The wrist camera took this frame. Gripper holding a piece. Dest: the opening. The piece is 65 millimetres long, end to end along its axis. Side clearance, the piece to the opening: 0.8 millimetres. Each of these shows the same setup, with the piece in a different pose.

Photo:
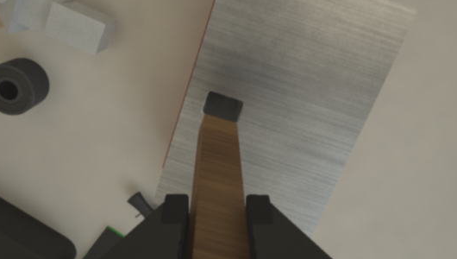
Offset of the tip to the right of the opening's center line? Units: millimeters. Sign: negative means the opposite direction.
-1
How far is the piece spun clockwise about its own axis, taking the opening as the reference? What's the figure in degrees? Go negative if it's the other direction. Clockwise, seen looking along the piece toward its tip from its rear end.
1.1
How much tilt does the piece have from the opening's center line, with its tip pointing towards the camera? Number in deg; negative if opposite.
5.0
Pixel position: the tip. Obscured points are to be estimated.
(217, 127)
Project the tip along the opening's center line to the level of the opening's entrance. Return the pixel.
(219, 117)
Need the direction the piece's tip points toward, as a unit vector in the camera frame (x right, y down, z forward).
[0.00, -0.33, 0.94]

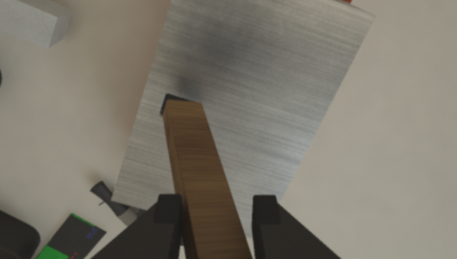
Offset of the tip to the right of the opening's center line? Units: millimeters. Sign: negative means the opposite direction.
1
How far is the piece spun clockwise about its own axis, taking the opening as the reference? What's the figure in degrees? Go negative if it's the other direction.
-3.2
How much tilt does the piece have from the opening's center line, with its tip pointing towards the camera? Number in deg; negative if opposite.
8.5
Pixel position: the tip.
(182, 109)
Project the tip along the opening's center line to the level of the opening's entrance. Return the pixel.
(184, 98)
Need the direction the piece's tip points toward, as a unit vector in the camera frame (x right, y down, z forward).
[-0.25, -0.51, 0.82]

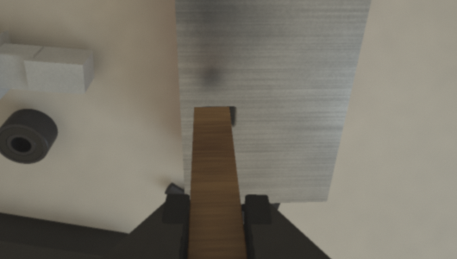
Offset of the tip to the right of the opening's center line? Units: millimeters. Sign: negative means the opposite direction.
-2
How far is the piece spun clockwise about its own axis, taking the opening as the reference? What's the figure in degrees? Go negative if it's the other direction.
0.0
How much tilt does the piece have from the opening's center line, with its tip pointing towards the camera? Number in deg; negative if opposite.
0.0
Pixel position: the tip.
(211, 115)
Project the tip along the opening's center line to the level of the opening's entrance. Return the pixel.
(210, 96)
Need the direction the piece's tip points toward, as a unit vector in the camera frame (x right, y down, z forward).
[-0.04, -0.45, 0.89]

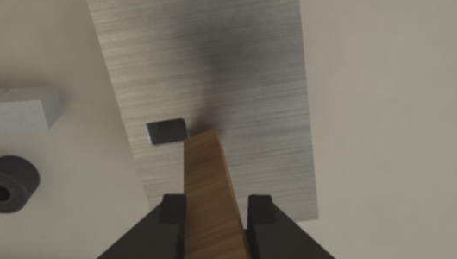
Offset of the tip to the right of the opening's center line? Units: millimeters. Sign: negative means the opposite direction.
13
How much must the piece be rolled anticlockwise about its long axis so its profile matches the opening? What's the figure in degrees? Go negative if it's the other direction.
-9.8
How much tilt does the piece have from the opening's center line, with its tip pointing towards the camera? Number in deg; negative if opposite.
-9.7
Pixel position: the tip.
(203, 143)
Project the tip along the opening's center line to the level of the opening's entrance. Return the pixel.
(203, 139)
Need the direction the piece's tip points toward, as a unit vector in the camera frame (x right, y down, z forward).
[-0.10, -0.19, 0.98]

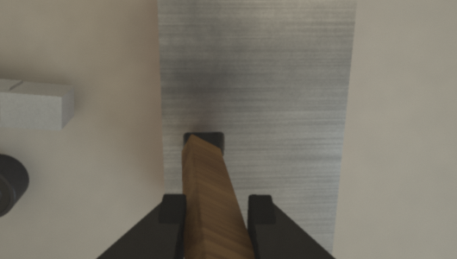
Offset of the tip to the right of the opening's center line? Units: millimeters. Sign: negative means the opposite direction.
-1
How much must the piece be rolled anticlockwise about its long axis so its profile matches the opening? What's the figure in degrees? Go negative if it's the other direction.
30.3
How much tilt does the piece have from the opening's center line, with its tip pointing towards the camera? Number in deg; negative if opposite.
-6.6
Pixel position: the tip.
(201, 150)
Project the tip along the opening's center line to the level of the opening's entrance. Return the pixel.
(201, 149)
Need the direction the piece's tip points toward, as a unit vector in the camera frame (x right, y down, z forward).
[-0.12, -0.12, 0.99]

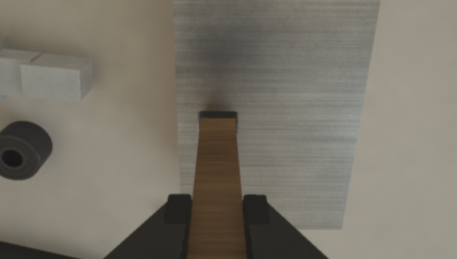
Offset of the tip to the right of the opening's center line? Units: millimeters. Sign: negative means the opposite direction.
0
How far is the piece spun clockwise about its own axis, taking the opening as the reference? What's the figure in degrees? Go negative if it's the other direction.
0.0
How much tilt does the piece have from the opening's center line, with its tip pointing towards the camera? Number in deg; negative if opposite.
0.0
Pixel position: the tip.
(217, 127)
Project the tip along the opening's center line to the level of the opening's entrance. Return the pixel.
(217, 123)
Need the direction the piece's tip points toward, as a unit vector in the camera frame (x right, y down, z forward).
[0.00, -0.33, 0.94]
